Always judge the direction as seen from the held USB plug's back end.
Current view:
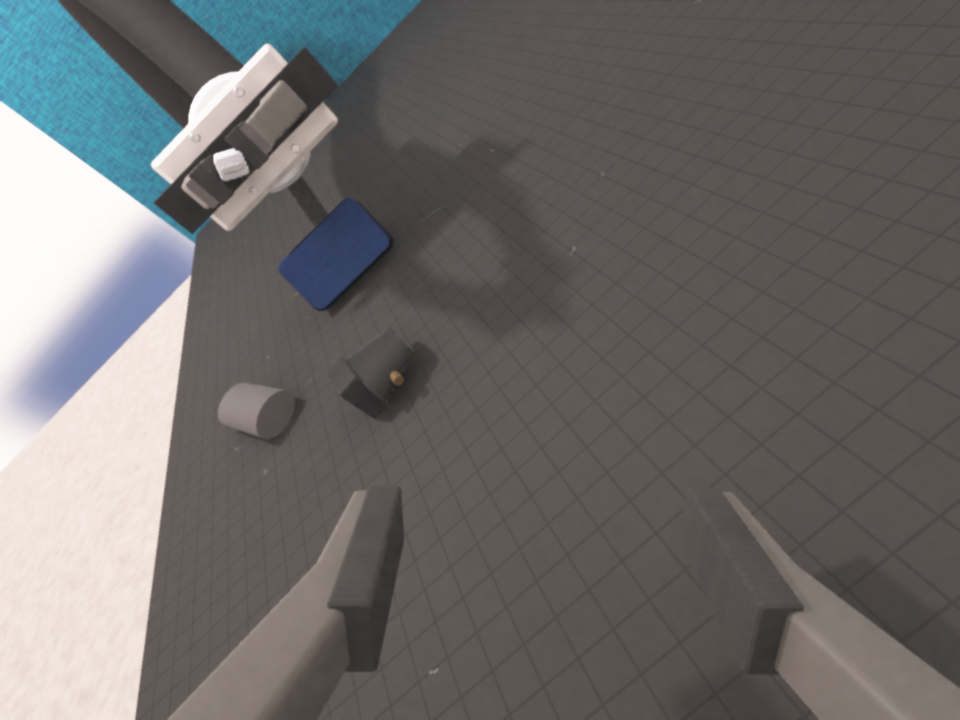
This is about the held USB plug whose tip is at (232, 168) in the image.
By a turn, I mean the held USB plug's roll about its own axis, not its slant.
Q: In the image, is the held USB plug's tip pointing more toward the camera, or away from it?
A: Toward
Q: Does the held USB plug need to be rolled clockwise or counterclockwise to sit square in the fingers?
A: Clockwise
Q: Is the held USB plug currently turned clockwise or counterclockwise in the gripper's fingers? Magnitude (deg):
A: Counterclockwise, 26 degrees
